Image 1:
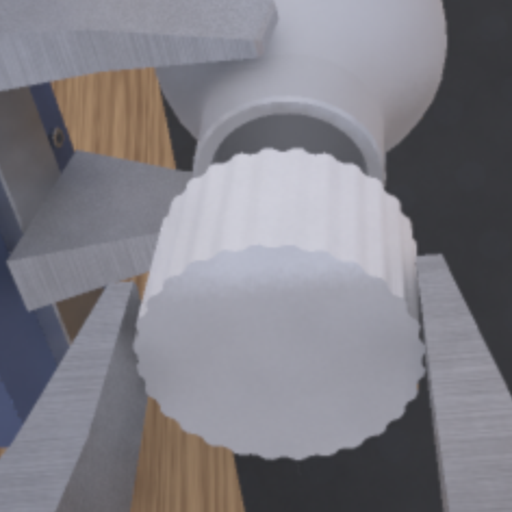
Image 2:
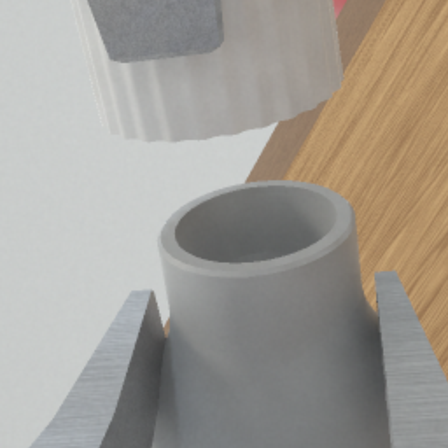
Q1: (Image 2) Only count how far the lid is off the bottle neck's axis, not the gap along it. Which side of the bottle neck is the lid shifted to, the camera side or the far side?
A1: The far side, 1.6 mm.
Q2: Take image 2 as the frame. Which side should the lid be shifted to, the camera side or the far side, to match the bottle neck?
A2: The camera side, 1.6 mm.
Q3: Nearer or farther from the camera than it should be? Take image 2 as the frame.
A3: farther
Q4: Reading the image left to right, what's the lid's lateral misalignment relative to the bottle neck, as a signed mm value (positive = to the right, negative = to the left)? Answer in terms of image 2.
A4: -2.5 mm
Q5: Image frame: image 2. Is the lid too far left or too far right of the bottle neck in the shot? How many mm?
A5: Left, 2.5 mm
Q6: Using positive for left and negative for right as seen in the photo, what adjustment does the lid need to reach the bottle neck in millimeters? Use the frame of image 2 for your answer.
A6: -2.5 mm
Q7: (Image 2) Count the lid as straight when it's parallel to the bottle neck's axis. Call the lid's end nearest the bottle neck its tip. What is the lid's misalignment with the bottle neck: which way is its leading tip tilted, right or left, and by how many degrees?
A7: Right, 3 degrees
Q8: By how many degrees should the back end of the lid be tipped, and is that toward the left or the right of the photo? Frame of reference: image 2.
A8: 3°, toward the right.
